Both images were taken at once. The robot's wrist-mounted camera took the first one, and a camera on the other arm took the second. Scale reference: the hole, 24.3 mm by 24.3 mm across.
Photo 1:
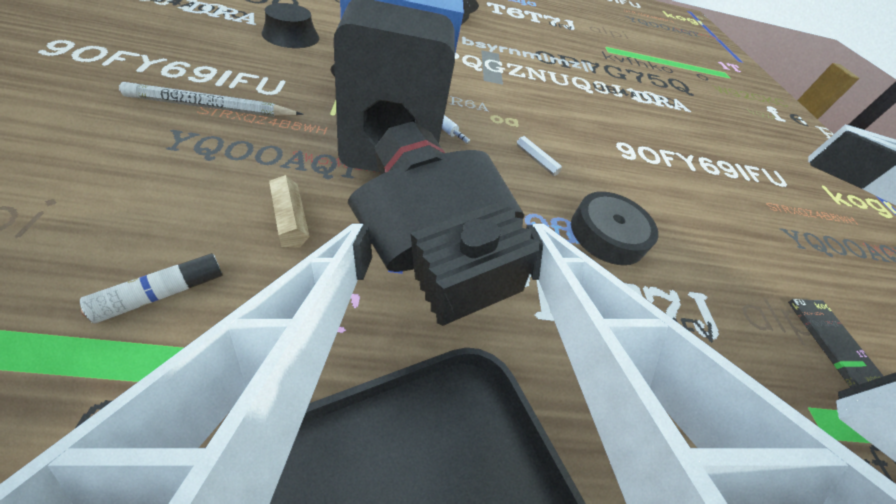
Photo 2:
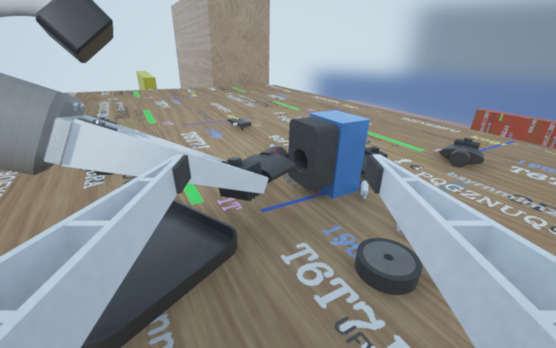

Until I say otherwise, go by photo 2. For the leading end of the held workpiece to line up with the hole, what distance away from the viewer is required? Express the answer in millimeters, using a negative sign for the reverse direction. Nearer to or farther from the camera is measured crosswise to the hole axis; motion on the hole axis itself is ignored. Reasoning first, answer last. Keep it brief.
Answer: Photo 2: tip at (279, 157), hole at (300, 160)
Photo 1: tip at (403, 148), hole at (389, 126)
Let g be the gap along the axis, d the offset away from photo 2's camera, and s the offset downward in photo 2
s ≈ -7.4 mm
In photo 2 it looks 19.4 mm out along the axis: 0.83 g + 0.55 d + 0.01 s = 19.4
In photo 1 it looks 6.9 mm across the axis (right is positive): -0.87 d + 0.5 s = 6.9
Solving: g = 31.5 mm, d = -12.2 mm
So: 12.2

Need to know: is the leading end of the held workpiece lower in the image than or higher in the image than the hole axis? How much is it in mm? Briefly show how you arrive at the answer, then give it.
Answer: Tip at (279, 157), hole at (300, 160)
Gap along the axis ≈ 31.3 mm
Pushed straight in, it lands at (305, 152)
Its miss has a component of 6.9 px toward the top of the picture
Scale that way ≈ 0.93 px/mm
Offset = 6.9 / 0.93 = 7.4 mm
So: 7.4 mm higher

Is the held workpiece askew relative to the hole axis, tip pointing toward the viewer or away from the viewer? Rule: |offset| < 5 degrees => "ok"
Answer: away

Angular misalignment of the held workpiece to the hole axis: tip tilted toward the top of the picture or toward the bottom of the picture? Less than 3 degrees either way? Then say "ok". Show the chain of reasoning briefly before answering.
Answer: Tip at (279, 157)
30 mm back along its center line: (261, 167)
If it were straight, that would be at (252, 162)
The difference has a component of 6.3 px toward the bottom of the picture
At about 1.07 px/mm, that's 6.3 / 1.07 = 5.9 mm
Its back end leans asin(5.9 / 30) = 11° that way, so its tip points toward the top of the picture
So: up
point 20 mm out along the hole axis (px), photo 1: (384, 152)
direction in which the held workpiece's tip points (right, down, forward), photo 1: [-0.43, -0.75, 0.50]
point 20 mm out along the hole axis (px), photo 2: (284, 164)
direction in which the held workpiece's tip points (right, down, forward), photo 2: [0.55, -0.34, 0.76]
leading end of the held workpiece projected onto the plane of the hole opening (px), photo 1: (408, 106)

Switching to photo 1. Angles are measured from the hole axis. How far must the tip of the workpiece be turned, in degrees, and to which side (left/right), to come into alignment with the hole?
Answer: 26 degrees, right

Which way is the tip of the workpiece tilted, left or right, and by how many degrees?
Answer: Left, 26 degrees
